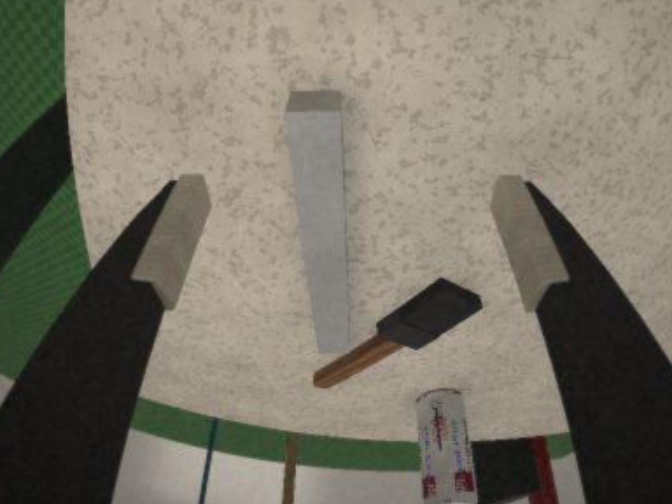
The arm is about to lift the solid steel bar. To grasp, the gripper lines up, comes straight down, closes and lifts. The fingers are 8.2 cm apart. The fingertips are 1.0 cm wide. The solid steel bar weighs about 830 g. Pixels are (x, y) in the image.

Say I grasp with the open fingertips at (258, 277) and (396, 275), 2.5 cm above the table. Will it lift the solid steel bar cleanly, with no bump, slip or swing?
No
